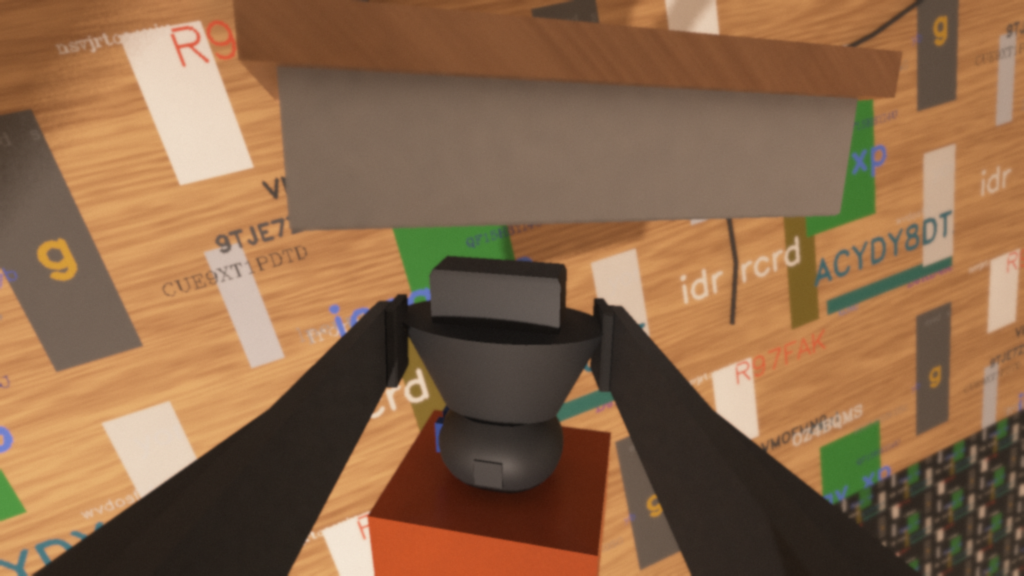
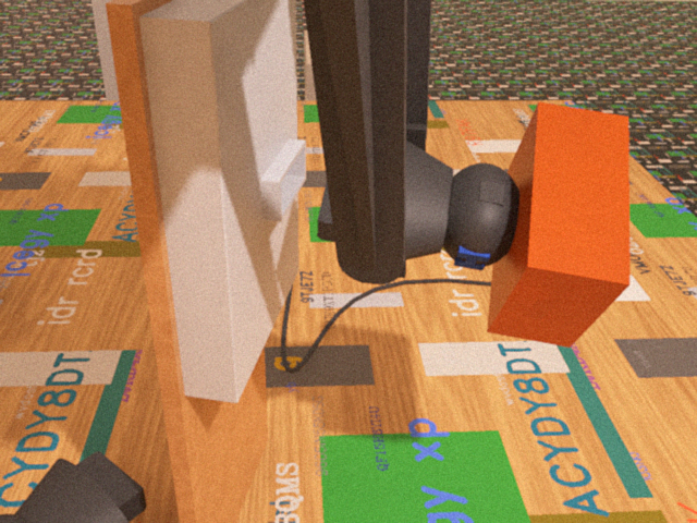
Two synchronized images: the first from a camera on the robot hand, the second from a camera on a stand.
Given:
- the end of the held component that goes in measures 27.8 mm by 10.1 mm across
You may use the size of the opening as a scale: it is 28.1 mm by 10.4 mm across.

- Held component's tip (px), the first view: [499, 266]
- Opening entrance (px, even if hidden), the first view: [528, 212]
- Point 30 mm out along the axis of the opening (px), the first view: [524, 344]
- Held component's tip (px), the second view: [326, 188]
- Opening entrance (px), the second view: [293, 179]
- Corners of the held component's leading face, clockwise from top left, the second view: [335, 141], [334, 160], [317, 236], [317, 219]
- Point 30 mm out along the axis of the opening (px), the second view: [394, 189]
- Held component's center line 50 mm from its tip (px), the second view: [501, 219]
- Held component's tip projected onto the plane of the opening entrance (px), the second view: [288, 184]
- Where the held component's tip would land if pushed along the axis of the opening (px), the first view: [499, 213]
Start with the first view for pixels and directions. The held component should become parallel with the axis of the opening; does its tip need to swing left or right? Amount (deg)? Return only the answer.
Right, 1°
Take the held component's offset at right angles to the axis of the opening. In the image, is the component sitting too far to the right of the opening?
No
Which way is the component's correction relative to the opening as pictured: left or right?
Right
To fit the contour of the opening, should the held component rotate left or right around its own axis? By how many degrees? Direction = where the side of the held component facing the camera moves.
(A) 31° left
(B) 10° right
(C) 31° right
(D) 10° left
C
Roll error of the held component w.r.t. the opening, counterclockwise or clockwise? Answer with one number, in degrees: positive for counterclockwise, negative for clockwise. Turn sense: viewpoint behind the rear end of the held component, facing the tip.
31
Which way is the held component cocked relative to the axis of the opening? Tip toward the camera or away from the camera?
Toward
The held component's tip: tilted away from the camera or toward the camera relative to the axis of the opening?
Toward
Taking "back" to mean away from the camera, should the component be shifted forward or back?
back
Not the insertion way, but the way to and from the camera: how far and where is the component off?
3.5 mm too close to the camera
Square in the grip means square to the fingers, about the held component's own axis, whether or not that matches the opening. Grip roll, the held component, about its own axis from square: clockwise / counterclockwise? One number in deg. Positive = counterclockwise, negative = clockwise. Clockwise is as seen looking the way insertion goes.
13
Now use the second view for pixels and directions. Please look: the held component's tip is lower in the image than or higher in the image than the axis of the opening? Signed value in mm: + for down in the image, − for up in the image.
1.7
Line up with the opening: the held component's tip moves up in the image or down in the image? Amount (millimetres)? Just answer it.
Up, 1.7 mm
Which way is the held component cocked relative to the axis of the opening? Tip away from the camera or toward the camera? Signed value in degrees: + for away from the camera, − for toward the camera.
-6
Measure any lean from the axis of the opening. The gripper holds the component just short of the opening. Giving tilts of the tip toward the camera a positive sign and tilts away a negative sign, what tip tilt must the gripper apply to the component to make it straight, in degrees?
-6°
